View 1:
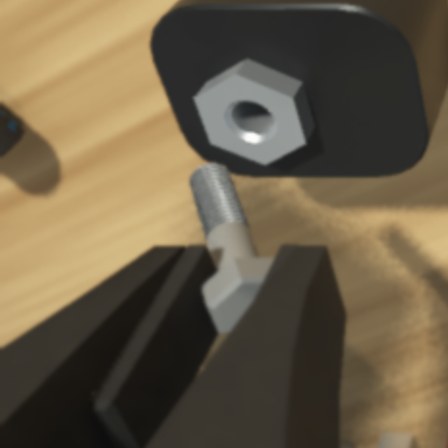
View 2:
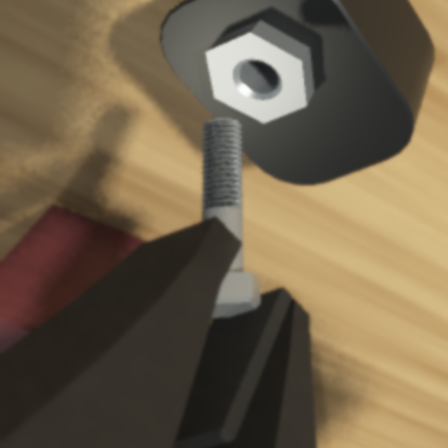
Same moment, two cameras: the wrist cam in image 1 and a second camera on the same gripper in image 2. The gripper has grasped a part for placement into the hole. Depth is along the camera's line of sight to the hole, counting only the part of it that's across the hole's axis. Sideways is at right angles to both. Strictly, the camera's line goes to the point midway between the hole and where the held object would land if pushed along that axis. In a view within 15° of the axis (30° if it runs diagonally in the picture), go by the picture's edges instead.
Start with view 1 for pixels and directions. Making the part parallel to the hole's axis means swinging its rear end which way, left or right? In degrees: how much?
left, 26 degrees
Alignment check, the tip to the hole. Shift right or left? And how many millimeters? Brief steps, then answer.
Tip at [209, 178], hole at [250, 121]
Gap along the axis ≈ 10.2 mm
Pushed straight in, it lands at [247, 121]
Its miss has a component of 2.6 px left
Scale that way ≈ 9.24 px/mm
Offset = 2.6 / 9.24 = 0.3 mm
Answer: right, 0.3 mm
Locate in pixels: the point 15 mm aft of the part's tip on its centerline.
[239, 268]
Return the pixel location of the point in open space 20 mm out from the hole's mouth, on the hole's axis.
[168, 244]
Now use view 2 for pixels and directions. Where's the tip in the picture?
[222, 125]
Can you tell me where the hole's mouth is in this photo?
[257, 79]
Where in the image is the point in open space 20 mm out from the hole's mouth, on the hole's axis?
[185, 184]
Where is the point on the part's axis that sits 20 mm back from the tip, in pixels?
[222, 306]
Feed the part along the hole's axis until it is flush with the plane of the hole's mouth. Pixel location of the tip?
[255, 77]
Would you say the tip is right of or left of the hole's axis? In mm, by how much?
left, 0.4 mm
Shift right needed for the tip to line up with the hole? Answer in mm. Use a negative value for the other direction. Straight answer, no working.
0.4
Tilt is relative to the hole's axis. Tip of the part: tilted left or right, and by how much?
Left by 28°
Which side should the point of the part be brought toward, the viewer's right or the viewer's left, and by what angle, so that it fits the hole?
The viewer's right, 28°
